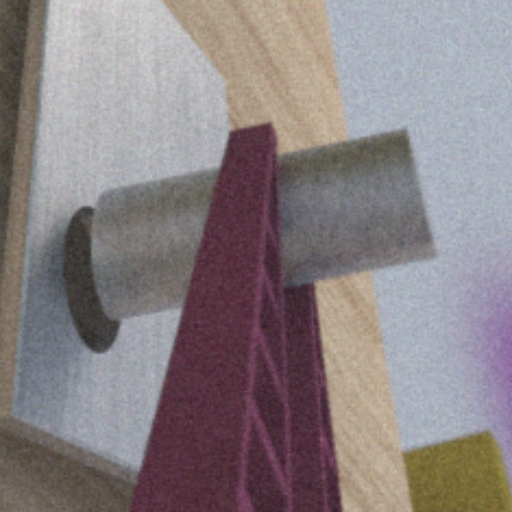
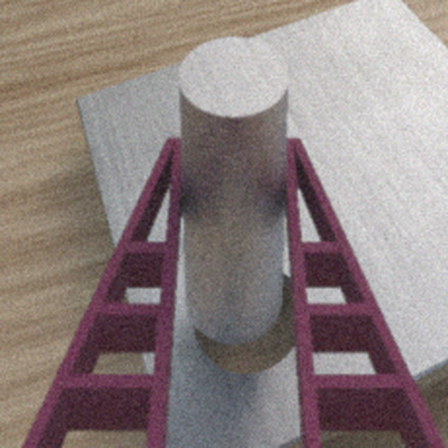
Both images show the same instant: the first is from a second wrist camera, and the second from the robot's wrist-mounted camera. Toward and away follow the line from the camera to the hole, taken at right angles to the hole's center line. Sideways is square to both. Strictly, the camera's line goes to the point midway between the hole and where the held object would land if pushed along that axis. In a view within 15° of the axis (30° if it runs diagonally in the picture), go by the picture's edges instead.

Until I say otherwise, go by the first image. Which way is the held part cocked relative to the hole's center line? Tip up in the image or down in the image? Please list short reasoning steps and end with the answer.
Tip at (112, 252)
30 mm back along its center line: (317, 211)
If it were straight, that would be at (310, 194)
The difference has a component of 18.6 px down in the image
At about 8.13 px/mm, that's 18.6 / 8.13 = 2.3 mm
Its tail end leans asin(2.3 / 30) = 4° that way, so its tip points up in the image
Final answer: Up
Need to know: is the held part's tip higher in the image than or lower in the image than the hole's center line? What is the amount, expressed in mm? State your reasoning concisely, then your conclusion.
Tip at (112, 252), hole at (94, 276)
Gap along the axis ≈ 3.5 mm
Pushed straight in, it lands at (89, 259)
Its miss has a component of 18.0 px up in the image
Scale that way ≈ 8.01 px/mm
Offset = 18.0 / 8.01 = 2.2 mm
Final answer: Higher, 2.2 mm
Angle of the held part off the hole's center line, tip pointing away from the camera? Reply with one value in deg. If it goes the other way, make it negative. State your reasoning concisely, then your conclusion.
Tip at (112, 252)
30 mm back along its center line: (317, 211)
If it were straight, that would be at (310, 194)
The difference has a component of 3.8 px away from the camera
At about 1.62 px/mm, that's 3.8 / 1.62 = 2.3 mm
Its tail end leans asin(2.3 / 30) = 4° that way, so its tip points towards the camera
Final answer: -4
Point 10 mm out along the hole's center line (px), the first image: (159, 257)
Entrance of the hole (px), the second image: (248, 314)
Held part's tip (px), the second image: (233, 293)
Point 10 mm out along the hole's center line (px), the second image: (242, 270)
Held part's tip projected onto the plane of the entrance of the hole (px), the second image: (236, 308)
